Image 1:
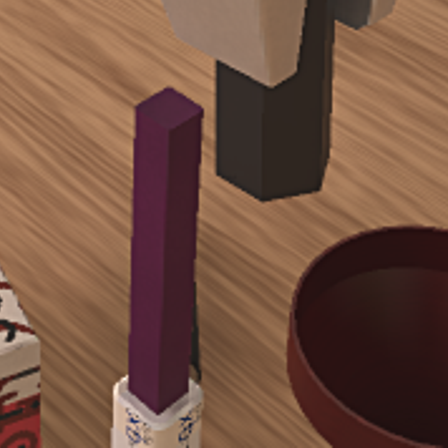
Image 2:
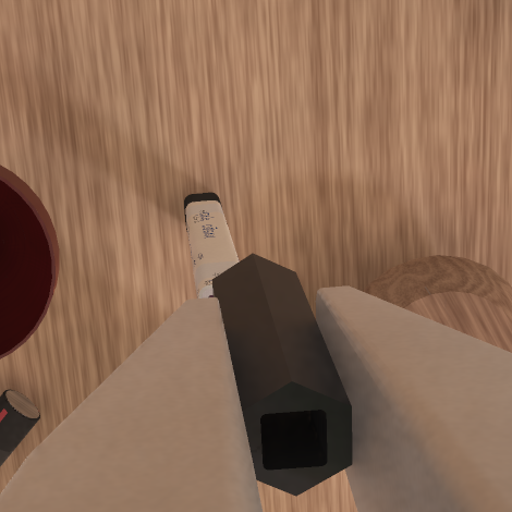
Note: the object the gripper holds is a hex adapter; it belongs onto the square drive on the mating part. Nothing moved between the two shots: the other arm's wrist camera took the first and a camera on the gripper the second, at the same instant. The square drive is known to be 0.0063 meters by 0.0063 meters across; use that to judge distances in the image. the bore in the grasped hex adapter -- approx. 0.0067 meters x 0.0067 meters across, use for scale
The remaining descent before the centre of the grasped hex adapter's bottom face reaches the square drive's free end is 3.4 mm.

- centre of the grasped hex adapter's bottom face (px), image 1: (273, 166)
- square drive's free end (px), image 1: (169, 107)
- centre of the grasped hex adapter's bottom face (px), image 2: (254, 297)
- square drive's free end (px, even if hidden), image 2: (247, 406)
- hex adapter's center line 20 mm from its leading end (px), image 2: (270, 355)
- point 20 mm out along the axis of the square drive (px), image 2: (261, 466)
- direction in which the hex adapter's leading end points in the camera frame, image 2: [0.03, -0.39, 0.92]
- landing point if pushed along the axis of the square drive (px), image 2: (252, 290)
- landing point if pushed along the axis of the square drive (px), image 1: (271, 189)
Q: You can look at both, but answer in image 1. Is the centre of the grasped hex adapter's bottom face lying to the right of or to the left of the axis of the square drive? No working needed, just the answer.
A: right
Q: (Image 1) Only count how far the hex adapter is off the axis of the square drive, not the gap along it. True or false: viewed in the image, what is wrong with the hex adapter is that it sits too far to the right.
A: True
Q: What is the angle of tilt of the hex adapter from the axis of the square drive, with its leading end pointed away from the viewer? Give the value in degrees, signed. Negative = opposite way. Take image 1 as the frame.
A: -3
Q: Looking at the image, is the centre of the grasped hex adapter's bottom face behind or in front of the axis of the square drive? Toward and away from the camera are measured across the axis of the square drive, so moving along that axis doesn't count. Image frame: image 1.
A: in front
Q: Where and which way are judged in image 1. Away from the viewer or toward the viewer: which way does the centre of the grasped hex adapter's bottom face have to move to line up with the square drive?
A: away
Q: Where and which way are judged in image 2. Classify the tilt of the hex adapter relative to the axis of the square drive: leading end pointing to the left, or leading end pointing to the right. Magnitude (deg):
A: 1° right
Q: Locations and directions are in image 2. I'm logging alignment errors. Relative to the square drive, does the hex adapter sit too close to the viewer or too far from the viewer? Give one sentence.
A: It sits too close to the viewer.
